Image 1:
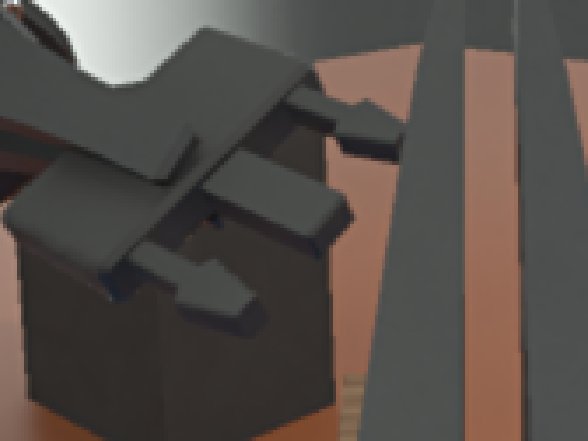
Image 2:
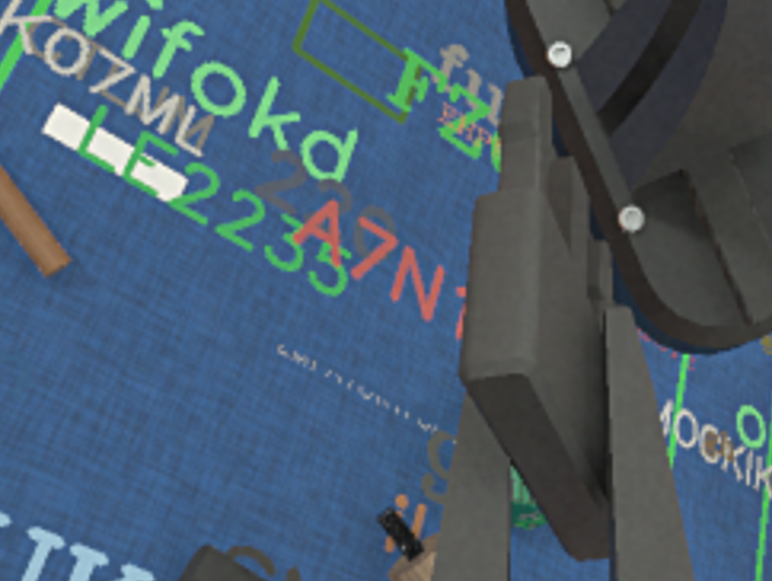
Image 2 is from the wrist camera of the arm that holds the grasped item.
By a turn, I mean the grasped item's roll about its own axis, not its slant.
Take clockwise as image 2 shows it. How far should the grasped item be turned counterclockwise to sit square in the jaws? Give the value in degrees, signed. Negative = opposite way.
-16.7
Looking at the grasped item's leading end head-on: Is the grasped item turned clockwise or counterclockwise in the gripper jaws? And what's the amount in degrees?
16.7° clockwise
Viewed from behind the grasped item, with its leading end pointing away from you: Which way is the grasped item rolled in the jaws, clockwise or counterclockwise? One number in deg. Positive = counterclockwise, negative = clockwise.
16.7
